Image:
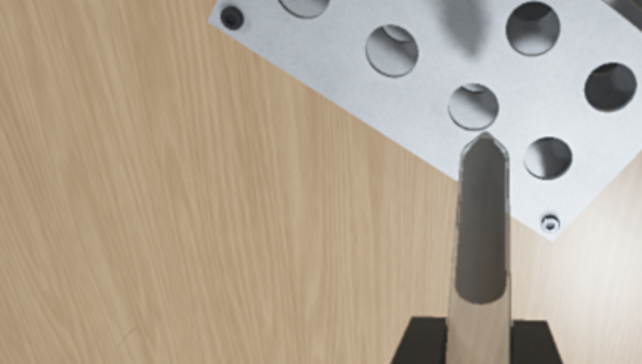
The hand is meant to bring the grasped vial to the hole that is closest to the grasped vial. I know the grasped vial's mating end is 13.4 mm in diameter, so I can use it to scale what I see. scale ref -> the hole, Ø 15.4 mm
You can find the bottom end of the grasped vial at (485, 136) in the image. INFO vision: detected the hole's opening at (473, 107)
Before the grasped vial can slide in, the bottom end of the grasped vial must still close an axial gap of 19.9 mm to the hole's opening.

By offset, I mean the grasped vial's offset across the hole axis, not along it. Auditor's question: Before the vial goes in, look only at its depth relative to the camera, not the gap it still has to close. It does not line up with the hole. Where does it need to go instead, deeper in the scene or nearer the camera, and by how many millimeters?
Deeper in the scene, 1.0 mm
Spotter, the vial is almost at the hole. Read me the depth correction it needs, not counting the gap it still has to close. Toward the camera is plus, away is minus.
-1.0 mm
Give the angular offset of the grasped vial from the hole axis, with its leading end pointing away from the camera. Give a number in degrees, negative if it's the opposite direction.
-4
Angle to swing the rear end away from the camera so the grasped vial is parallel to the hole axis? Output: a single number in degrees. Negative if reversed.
-4
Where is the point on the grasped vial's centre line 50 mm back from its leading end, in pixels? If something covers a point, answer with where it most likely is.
(481, 250)
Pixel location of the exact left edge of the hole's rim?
(448, 105)
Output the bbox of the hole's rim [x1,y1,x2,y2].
[448, 83, 499, 131]
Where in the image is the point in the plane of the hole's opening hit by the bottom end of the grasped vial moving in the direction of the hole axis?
(487, 105)
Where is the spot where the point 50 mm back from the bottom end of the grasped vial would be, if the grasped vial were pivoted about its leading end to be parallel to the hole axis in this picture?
(478, 238)
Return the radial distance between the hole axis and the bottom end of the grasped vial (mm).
4.2 mm
